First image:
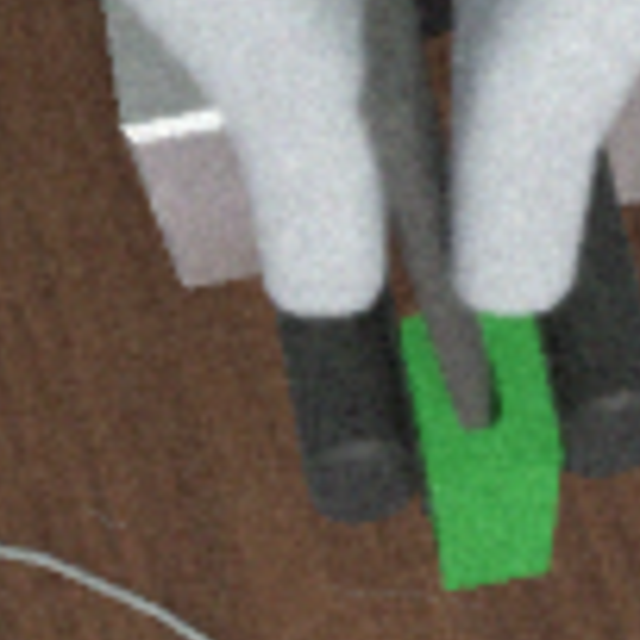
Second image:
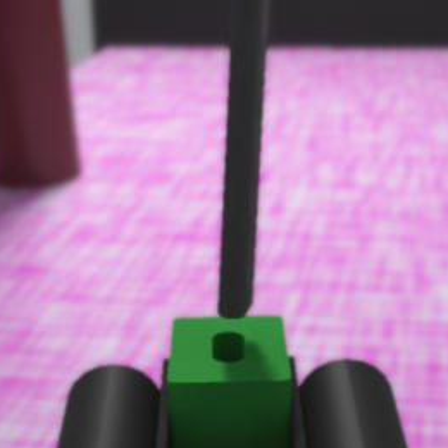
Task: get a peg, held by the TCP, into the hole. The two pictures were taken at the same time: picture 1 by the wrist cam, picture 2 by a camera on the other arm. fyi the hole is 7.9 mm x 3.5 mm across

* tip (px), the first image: (473,392)
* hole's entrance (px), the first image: (480,389)
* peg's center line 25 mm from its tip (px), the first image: (451,309)
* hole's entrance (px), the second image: (228,346)
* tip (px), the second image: (235,309)
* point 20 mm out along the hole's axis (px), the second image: (223,164)
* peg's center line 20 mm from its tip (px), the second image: (244,122)
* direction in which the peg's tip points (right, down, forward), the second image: [-0.04, 0.97, 0.22]
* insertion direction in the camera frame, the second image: [0.03, 0.95, 0.32]
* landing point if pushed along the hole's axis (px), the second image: (236,340)
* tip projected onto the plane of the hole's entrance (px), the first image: (474,406)
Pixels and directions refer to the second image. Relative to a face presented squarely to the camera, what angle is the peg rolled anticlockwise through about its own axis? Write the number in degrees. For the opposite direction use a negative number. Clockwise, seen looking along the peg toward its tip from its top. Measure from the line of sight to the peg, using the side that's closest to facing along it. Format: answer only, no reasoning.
-10
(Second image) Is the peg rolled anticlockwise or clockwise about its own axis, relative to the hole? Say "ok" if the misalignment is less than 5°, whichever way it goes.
clockwise
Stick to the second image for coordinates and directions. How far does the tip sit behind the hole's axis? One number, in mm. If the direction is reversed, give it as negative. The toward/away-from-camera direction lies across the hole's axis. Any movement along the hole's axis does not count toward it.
1.6
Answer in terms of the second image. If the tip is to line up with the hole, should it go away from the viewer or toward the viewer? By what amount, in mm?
1.6 mm toward
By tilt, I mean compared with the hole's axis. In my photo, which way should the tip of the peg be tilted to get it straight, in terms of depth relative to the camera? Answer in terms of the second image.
Away from the camera
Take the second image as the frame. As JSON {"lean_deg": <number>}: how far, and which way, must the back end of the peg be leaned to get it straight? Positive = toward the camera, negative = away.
{"lean_deg": 6}
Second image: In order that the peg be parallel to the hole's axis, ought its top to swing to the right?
no
